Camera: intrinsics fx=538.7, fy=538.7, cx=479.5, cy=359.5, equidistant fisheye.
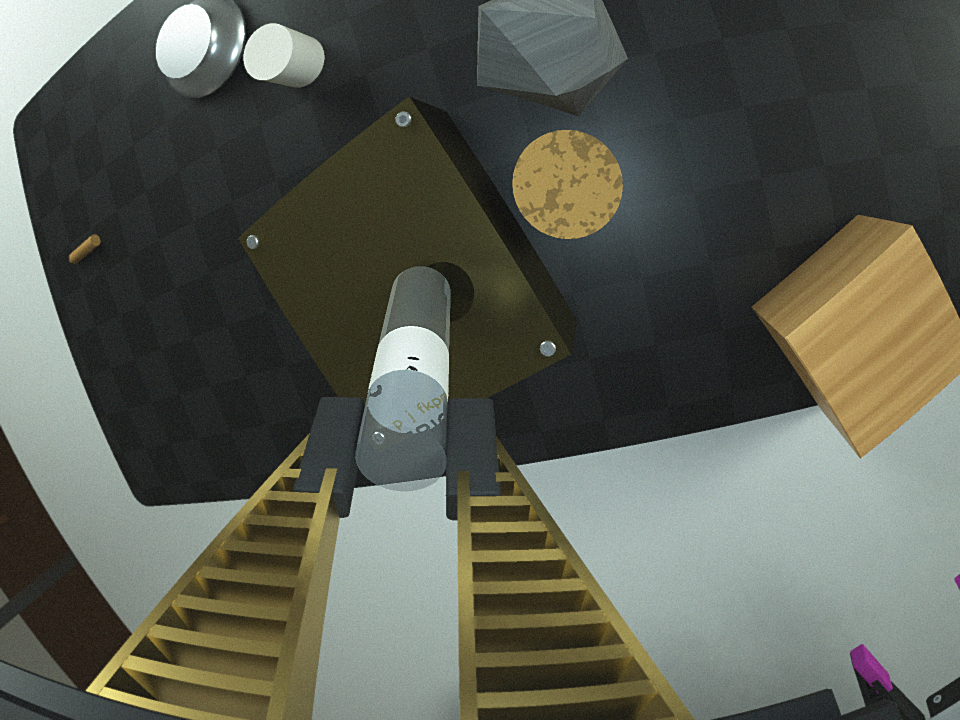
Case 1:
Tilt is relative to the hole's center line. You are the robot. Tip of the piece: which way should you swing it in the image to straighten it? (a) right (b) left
a

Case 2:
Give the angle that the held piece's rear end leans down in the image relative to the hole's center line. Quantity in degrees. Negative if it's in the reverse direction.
15

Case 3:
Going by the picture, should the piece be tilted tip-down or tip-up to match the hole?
tip-down

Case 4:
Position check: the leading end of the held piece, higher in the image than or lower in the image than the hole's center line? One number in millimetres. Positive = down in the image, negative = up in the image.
-0.6

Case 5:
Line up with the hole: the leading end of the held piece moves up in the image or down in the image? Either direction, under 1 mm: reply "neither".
neither

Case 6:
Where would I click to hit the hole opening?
(444, 292)

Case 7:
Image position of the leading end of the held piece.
(421, 291)

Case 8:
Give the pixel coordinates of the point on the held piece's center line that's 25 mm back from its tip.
(416, 331)

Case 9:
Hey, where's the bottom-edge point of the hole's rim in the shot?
(444, 322)

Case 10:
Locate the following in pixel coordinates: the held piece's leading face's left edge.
(395, 293)

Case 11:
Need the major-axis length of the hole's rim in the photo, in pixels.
62

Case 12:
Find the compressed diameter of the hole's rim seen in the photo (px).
57

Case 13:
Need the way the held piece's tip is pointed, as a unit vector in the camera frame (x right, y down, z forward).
[-0.03, -0.56, 0.83]

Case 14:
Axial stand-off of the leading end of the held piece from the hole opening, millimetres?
3.2 mm

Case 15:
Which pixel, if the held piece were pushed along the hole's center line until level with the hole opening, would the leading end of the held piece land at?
(424, 289)
